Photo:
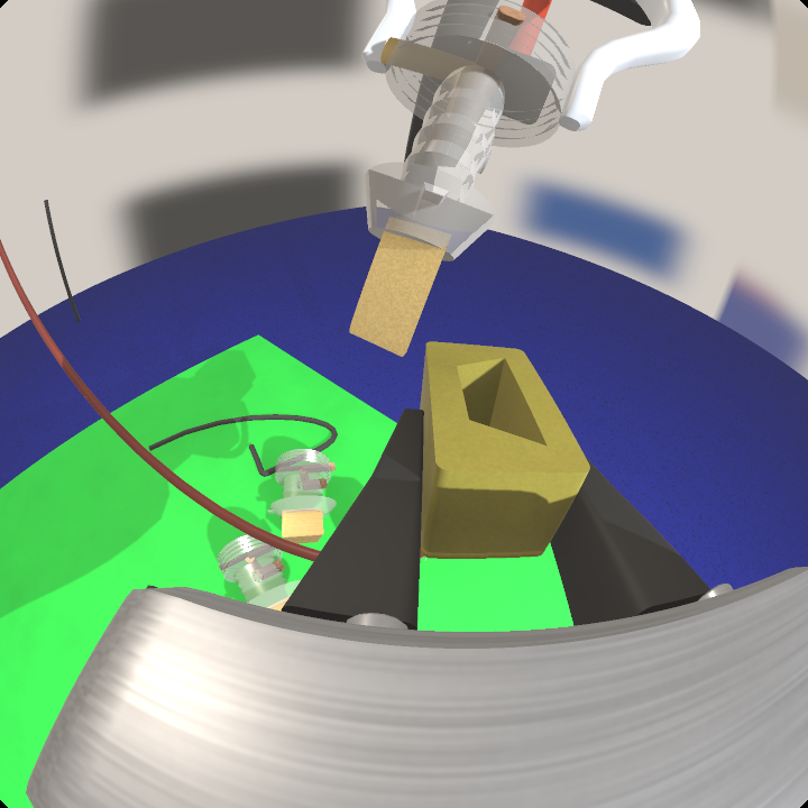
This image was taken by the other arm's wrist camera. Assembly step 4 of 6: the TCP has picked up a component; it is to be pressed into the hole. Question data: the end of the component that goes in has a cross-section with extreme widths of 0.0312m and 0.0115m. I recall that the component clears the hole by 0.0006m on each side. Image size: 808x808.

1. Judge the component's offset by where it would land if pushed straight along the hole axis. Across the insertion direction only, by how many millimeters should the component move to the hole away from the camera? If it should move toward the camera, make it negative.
-11 mm
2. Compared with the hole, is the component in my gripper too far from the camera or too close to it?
It's too far from the camera.
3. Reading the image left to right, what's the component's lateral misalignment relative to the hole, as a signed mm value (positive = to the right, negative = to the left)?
-25 mm
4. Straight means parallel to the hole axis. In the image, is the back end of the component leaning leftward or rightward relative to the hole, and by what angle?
Rightward, 15.4°
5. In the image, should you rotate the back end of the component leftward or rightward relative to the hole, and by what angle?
Leftward, 15.4°
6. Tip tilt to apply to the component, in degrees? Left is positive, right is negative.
-15.4°
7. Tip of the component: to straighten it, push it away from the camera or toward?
Away
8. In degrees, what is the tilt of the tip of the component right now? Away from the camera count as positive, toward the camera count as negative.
-14.3°
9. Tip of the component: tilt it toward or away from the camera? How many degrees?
Away, 14.3°
